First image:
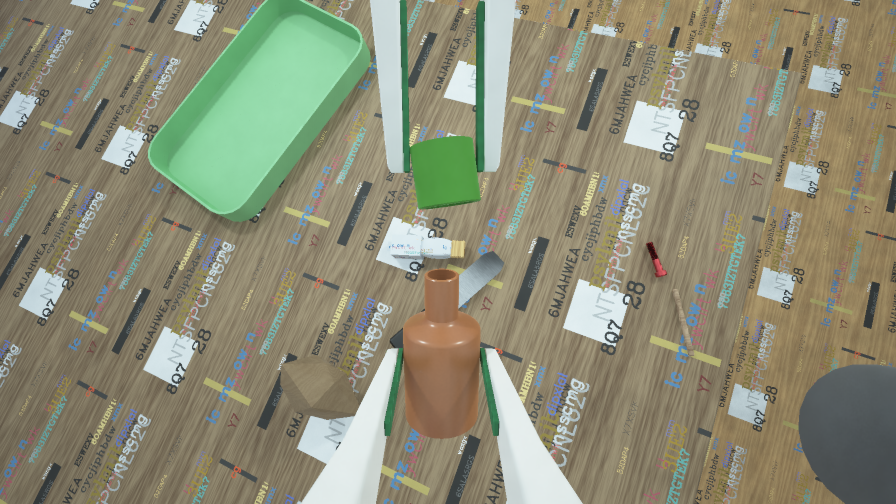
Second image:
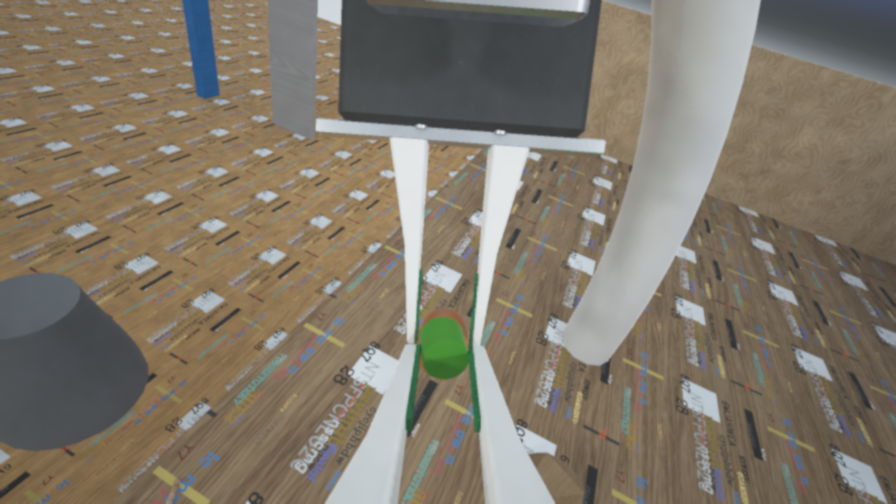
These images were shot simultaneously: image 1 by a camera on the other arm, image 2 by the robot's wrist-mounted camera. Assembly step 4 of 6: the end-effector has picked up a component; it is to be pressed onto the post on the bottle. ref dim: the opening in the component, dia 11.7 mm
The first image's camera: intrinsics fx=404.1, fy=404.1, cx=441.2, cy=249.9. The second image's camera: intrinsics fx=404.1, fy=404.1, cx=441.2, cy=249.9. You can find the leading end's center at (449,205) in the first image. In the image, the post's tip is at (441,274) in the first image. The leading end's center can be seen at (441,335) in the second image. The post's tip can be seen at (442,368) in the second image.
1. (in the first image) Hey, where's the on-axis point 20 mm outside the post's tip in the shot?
(441,212)
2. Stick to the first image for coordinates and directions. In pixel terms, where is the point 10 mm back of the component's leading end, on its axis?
(443,163)
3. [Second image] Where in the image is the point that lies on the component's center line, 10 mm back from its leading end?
(444,351)
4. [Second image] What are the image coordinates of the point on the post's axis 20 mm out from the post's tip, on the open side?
(441,389)
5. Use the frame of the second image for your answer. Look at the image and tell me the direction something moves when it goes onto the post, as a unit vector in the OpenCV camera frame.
[0.01, -0.11, 0.99]
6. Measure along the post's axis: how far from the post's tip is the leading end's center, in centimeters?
2.71 cm
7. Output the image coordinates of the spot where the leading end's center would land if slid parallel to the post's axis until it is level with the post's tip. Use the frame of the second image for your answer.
(442,314)
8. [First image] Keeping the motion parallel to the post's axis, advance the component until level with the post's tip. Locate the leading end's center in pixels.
(449,308)
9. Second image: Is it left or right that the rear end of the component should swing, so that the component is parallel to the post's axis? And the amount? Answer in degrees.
Left, 8 deg
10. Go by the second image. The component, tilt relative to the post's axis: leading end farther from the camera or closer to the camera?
Closer
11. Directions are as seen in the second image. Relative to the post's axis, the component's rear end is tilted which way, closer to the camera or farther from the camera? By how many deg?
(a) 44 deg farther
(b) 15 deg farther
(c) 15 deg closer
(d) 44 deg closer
b
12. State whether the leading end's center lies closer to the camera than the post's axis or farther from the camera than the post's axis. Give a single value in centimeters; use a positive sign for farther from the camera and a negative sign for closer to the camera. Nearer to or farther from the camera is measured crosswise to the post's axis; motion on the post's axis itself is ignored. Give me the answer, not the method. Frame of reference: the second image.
-2.36
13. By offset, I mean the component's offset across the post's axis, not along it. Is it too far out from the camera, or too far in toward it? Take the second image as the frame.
Too far in toward the camera, 23.6 mm.
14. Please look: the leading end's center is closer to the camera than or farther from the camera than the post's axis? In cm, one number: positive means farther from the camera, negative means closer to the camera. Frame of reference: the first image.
-2.35
